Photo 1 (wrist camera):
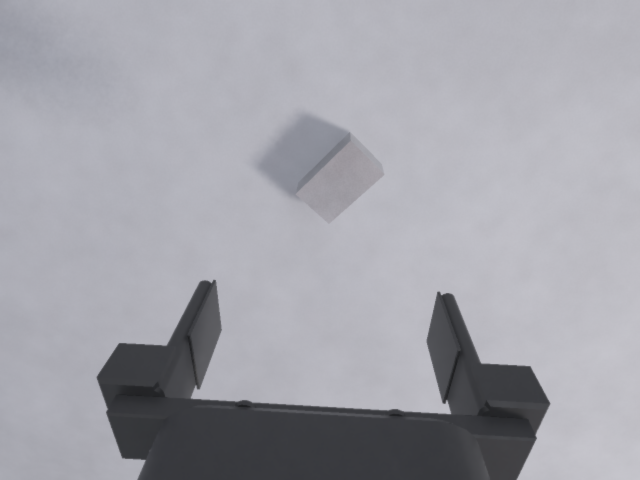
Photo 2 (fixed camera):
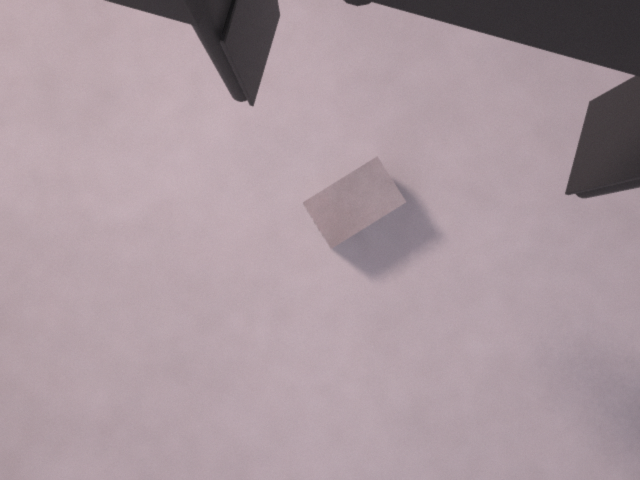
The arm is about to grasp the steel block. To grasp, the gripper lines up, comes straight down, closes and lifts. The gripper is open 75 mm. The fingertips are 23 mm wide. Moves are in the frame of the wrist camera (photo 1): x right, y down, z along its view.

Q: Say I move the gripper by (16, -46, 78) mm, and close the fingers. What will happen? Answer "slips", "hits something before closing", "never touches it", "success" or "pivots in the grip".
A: success
